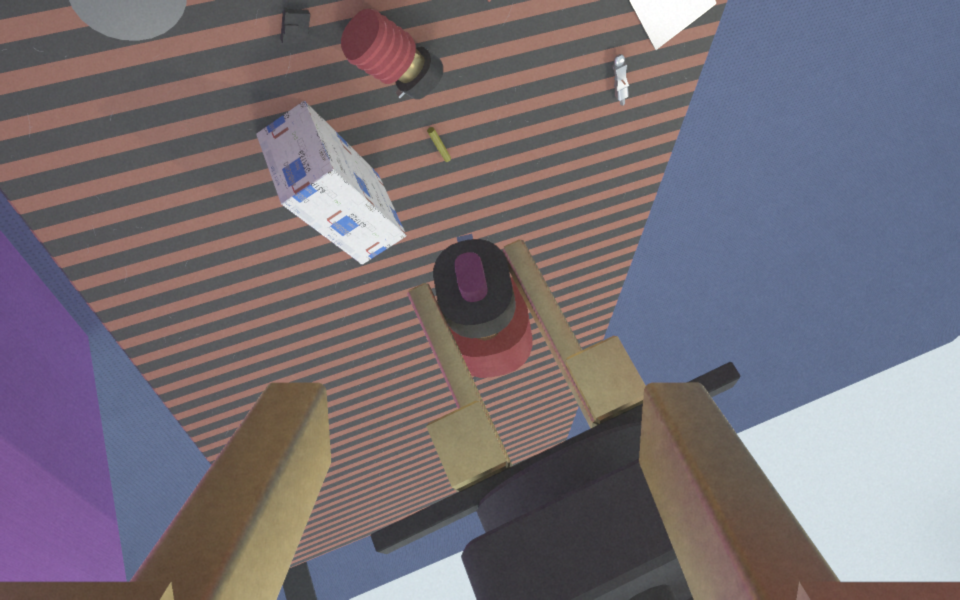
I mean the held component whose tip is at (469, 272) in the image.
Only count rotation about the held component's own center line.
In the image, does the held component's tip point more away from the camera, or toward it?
Toward
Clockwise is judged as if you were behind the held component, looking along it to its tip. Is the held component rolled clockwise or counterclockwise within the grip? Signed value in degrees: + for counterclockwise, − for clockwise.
14
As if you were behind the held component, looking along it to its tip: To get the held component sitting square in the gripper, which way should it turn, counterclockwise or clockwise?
Clockwise
